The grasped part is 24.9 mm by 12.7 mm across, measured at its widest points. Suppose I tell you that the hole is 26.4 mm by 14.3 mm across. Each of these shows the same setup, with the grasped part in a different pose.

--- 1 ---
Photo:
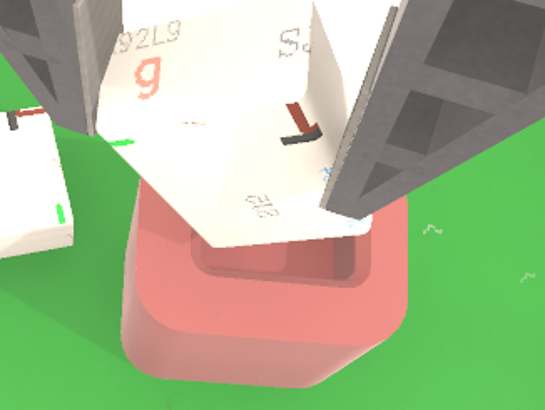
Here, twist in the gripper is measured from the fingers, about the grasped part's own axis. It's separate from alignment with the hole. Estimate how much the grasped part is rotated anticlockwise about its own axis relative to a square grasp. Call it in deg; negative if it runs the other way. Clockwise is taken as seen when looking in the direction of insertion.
+16
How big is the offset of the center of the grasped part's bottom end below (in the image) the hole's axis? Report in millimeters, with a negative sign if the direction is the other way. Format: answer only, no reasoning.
+0.7
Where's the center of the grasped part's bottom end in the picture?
(288, 201)
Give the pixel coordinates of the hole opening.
(282, 229)
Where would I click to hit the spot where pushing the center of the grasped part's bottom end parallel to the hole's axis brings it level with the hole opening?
(268, 232)

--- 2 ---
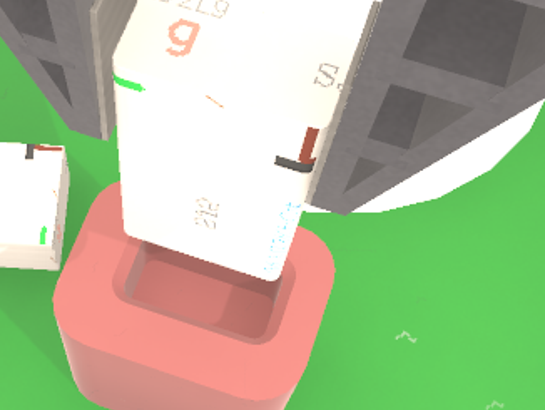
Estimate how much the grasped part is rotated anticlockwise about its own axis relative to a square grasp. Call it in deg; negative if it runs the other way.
0
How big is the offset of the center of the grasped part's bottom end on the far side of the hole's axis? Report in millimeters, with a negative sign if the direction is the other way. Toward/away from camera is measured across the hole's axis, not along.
0.0
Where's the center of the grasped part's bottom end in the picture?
(211, 223)
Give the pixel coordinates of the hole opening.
(204, 278)
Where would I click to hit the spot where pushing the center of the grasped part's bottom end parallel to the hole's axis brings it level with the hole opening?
(204, 278)

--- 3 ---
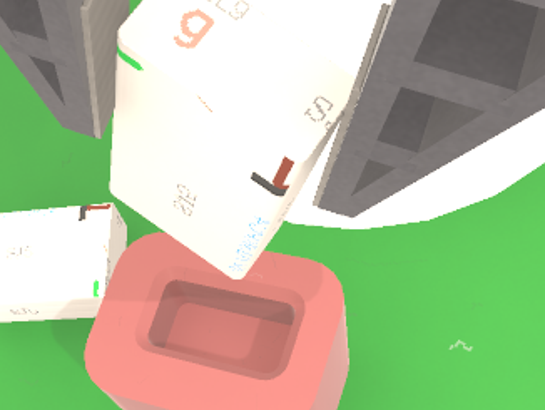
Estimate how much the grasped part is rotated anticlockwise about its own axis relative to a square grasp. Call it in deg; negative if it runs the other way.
-15
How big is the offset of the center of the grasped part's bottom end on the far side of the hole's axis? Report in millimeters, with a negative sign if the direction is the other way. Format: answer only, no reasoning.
+5.3
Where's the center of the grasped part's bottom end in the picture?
(195, 206)
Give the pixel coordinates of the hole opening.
(217, 320)
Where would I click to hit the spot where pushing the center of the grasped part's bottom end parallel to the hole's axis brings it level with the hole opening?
(228, 288)

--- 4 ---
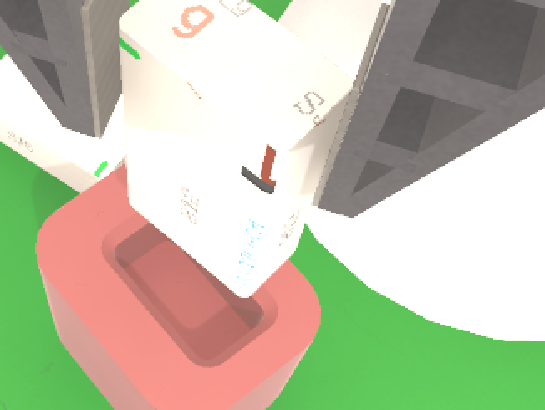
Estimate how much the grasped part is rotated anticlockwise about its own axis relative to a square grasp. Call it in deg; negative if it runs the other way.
-24
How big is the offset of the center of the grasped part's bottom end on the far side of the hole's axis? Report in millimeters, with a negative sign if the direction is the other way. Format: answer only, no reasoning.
+3.3
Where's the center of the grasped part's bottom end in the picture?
(211, 223)
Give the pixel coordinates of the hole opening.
(188, 278)
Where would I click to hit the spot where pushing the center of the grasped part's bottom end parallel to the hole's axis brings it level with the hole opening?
(204, 263)

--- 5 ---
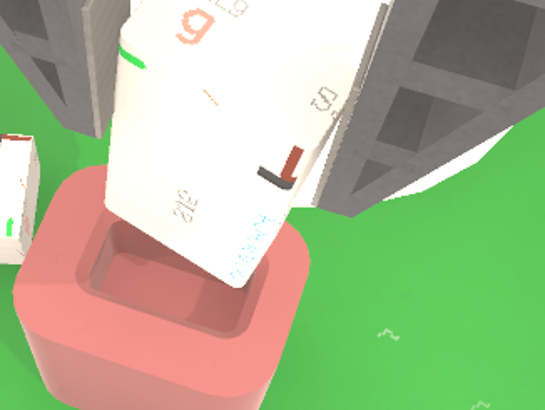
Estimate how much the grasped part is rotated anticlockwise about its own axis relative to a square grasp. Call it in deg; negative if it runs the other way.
-12
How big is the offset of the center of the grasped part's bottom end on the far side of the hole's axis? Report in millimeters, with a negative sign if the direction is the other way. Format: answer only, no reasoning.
+2.6
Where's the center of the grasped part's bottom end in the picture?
(191, 217)
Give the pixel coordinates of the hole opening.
(172, 269)
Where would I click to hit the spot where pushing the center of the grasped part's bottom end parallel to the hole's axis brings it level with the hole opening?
(187, 256)

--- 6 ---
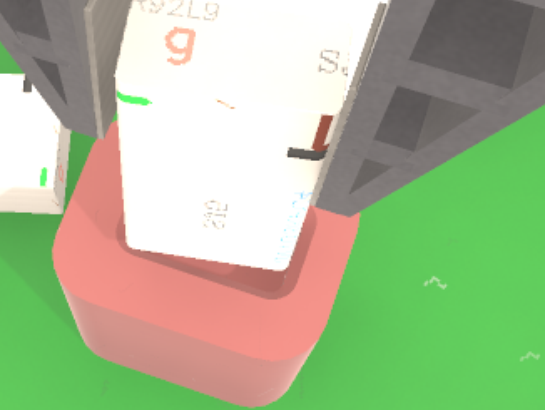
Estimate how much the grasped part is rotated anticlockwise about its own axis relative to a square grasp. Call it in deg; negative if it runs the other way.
+10
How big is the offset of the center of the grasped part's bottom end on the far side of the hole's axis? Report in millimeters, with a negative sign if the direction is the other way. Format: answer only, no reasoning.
-2.5
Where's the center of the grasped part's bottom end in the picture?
(211, 223)
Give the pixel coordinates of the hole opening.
(216, 226)
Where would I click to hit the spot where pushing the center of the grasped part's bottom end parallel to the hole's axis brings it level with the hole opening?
(209, 239)
